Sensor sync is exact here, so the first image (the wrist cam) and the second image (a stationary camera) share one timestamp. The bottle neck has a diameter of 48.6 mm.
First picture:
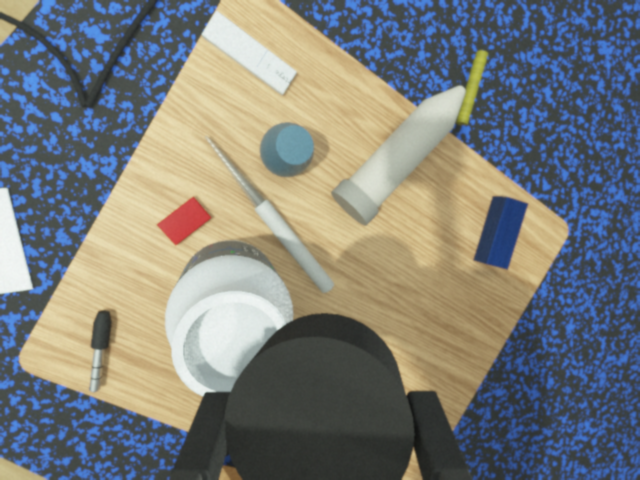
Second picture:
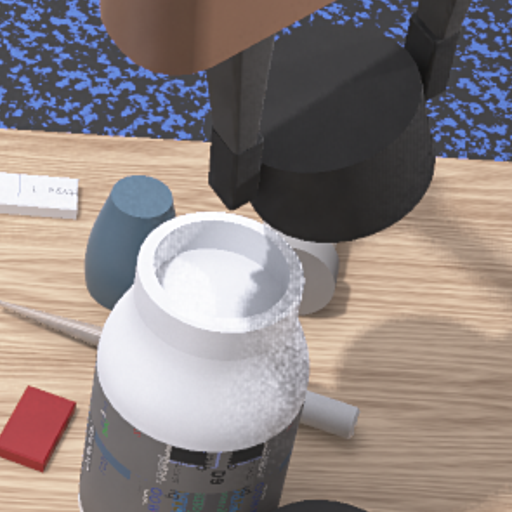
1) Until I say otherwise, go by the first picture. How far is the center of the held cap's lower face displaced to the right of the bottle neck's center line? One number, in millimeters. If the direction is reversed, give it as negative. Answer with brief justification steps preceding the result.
Leading end at (326, 386), bottle neck at (233, 348)
Gap along the axis ≈ 30.6 mm
Pushed straight on, it lands at (308, 352)
Its miss has a component of 71.1 px to the right
Scale that way ≈ 2.38 px/mm
Offset = 71.1 / 2.38 = 29.9 mm
Answer: +29.9

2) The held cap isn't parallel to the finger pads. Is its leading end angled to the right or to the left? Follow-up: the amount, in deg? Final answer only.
right, 6°

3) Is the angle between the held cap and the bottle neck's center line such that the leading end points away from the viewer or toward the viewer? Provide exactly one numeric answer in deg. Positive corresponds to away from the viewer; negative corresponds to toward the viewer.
+11

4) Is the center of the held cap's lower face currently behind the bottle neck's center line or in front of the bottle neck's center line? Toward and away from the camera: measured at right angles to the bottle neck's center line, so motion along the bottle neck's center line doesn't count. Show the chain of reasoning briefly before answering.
The first picture: leading end at (326, 386), bottle neck at (233, 348)
The second picture: leading end at (339, 168), bottle neck at (221, 268)
Let g be the gap along the axis, d the offset away from the first picture's camera, and s the offset to the right in the first picture
s ≈ 29.9 mm
In the first picture it looks 17.1 mm out along the axis: 0.39 g + 0.9 d - 0.21 s = 17.1
In the second picture it looks 34.1 mm out along the axis: 0.71 g - 0.39 d + 0.58 s = 34.1
Solving: g = 30.6 mm, d = 12.7 mm
Answer: behind

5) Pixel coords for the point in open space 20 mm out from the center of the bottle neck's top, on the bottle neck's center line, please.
(234, 369)

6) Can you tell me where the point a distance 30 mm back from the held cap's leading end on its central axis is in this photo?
(316, 430)

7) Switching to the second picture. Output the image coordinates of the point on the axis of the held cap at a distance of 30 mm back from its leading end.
(321, 97)

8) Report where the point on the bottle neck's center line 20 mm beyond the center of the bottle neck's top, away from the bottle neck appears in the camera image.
(231, 218)

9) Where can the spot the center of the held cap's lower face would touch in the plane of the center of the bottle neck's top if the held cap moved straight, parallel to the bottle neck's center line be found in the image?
(321, 244)

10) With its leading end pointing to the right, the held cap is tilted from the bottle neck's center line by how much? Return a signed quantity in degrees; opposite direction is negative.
+18
